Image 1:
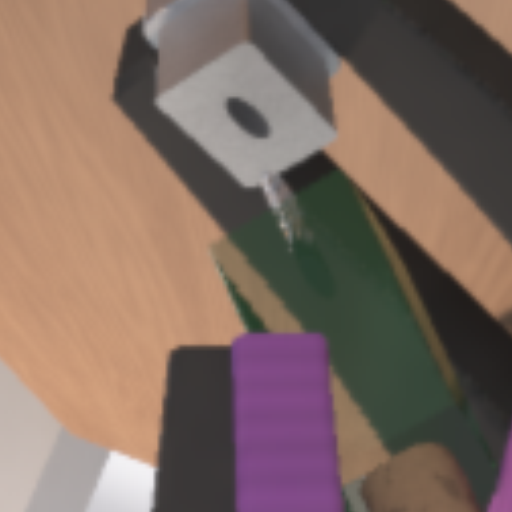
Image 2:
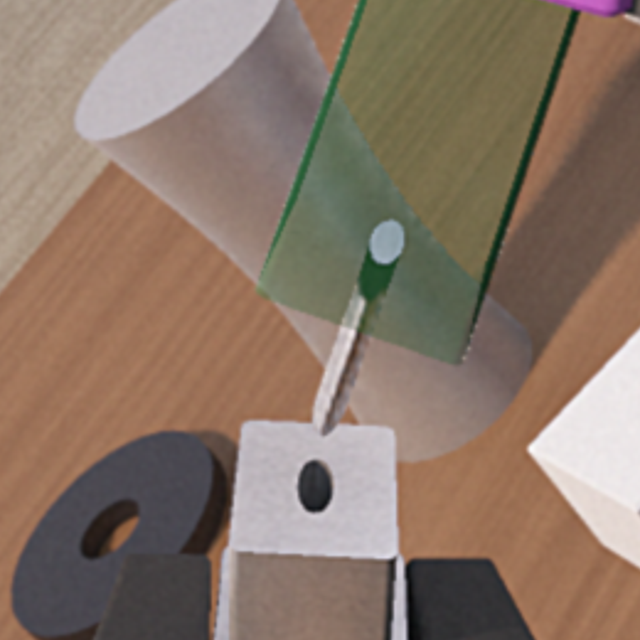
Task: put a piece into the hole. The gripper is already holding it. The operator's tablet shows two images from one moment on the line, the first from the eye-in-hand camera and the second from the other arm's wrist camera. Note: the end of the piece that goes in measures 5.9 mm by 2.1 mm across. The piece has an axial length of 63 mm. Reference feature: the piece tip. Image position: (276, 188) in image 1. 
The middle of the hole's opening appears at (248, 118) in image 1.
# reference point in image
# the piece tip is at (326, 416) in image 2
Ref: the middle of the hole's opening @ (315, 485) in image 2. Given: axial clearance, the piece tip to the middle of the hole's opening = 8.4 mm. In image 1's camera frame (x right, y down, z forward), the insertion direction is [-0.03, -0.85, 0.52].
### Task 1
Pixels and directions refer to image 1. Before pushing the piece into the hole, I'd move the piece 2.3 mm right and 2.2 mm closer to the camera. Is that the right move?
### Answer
Not yet. That move goes the wrong way. Swing the piece's rear end 12° left and 7° farther from the camera, pivoting on its tip. Turn it 10° counterclockwise, as seen from its rear end. Move the piece 2.3 mm left and 2.2 mm closer to the camera. Then guide it straight in.
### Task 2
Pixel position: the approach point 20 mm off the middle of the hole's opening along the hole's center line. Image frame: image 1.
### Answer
(256, 256)
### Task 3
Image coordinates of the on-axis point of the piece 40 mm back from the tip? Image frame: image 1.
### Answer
(412, 484)
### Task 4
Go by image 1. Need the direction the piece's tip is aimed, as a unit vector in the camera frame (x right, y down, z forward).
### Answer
[-0.23, -0.75, 0.62]
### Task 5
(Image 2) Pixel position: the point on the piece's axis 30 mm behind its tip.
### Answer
(460, 31)
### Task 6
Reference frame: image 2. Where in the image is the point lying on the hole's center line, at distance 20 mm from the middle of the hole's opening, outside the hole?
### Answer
(323, 247)
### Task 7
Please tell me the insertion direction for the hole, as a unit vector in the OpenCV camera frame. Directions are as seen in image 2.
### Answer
[0.00, 0.89, 0.45]
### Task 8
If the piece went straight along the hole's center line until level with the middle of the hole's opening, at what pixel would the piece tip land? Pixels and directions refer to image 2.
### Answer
(323, 513)
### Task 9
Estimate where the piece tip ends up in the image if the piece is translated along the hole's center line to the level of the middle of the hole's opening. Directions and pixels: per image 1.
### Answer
(272, 134)
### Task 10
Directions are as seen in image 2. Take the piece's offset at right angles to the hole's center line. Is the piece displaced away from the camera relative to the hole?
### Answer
No
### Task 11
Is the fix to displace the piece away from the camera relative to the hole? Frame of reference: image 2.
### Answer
Yes
